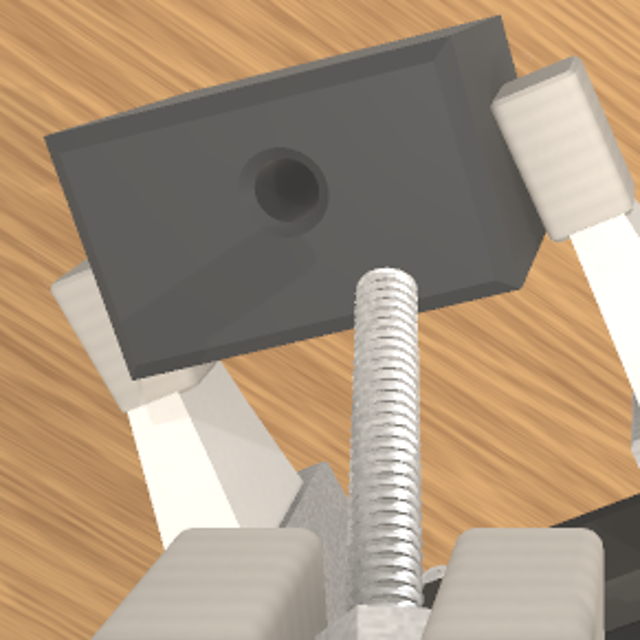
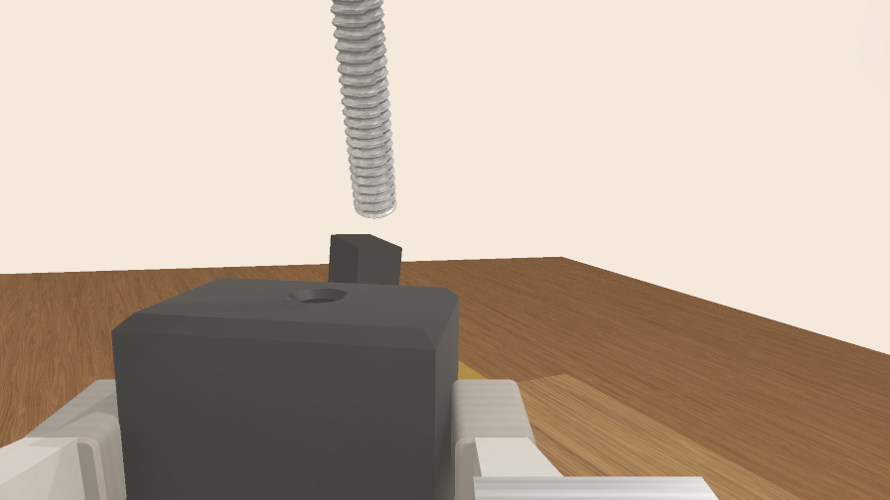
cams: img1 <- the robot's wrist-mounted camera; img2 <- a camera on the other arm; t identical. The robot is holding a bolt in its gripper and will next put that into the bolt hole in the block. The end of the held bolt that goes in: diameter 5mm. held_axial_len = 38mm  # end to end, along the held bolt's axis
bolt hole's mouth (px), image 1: (283, 192)
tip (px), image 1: (386, 288)
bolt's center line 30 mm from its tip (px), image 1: (384, 600)
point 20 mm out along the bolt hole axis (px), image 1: (204, 242)
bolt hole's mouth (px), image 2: (317, 295)
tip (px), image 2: (375, 207)
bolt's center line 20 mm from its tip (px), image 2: (359, 29)
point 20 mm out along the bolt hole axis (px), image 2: (314, 144)
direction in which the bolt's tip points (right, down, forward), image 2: [0.02, 0.79, 0.62]
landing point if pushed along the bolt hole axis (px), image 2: (376, 315)
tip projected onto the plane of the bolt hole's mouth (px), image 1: (416, 252)

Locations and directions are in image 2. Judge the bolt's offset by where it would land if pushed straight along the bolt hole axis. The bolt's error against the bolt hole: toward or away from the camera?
Toward

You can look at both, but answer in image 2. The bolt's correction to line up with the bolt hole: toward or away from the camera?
Away

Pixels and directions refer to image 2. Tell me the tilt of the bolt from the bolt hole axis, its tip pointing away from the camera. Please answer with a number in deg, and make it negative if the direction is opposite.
28.2

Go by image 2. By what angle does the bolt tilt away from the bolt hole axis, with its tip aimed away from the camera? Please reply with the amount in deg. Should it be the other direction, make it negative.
28.2

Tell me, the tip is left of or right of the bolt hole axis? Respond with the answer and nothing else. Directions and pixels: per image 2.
right

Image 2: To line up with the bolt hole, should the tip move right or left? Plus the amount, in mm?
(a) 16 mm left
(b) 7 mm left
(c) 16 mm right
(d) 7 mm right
b

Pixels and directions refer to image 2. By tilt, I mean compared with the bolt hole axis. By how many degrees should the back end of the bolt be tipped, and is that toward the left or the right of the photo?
5.6°, toward the right.

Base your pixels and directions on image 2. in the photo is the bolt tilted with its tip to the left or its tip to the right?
right
